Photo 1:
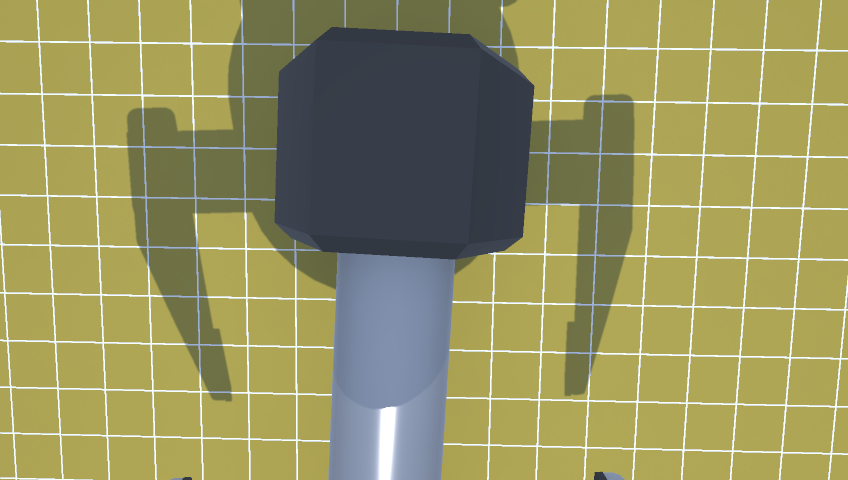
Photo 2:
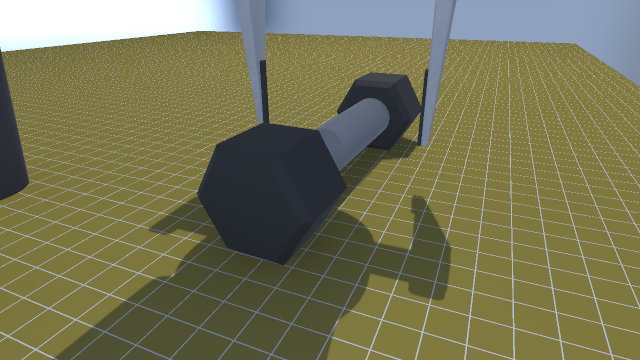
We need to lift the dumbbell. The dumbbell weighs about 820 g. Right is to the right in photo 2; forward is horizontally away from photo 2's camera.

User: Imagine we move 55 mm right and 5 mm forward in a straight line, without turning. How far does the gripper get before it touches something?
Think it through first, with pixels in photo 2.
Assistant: Path of the gripper's tip: [337, 135] to [438, 133]
Height above the table: 24 mm to 24 mm
After 37 mm, a finger hits the dumbbell at [331, 125].
Answer: About 37 mm
